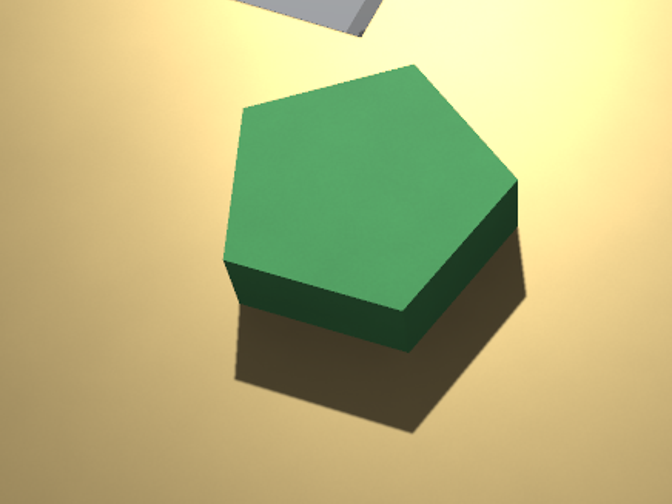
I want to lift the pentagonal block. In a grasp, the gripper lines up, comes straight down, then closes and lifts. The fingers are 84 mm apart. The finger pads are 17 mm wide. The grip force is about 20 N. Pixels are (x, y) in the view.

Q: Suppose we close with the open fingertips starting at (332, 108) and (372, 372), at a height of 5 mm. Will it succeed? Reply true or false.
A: true
